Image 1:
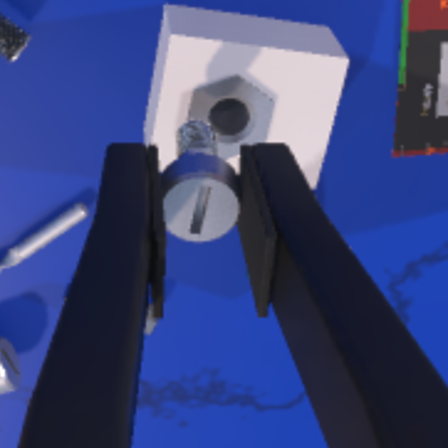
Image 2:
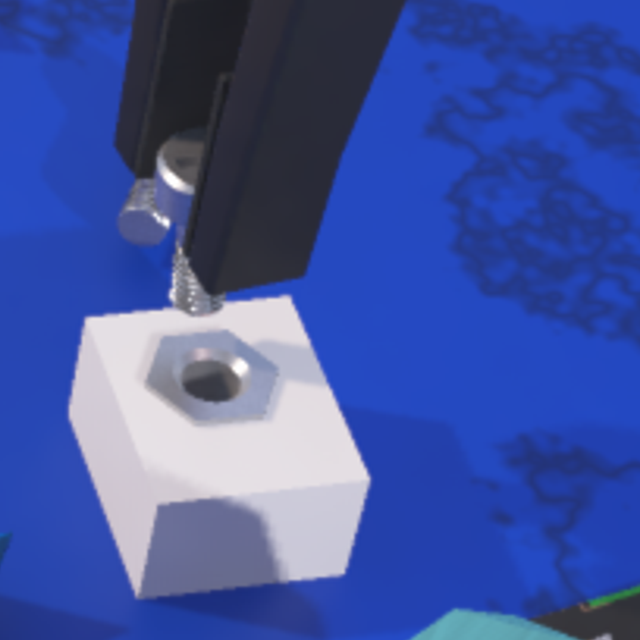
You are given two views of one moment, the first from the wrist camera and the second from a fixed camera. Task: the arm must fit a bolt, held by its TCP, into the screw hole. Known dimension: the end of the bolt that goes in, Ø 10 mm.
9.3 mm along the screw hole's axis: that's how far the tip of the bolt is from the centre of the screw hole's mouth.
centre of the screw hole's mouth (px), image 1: (229, 119)
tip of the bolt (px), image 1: (195, 135)
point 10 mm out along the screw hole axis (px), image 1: (234, 136)
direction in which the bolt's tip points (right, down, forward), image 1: [0.06, -0.44, 0.90]
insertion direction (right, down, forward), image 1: [0.01, -0.39, 0.92]
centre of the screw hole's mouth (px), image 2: (212, 374)
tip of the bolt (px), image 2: (198, 300)
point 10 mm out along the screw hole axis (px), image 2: (220, 334)
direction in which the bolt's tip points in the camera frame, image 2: [0.03, 0.67, 0.74]
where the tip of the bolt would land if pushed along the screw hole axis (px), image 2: (190, 338)
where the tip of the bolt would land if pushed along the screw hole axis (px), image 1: (192, 119)
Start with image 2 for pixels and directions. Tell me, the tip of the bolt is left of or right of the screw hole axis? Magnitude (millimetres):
5 mm left
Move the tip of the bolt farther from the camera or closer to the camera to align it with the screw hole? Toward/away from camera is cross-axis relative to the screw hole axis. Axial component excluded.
closer
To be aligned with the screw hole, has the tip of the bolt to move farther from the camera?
no
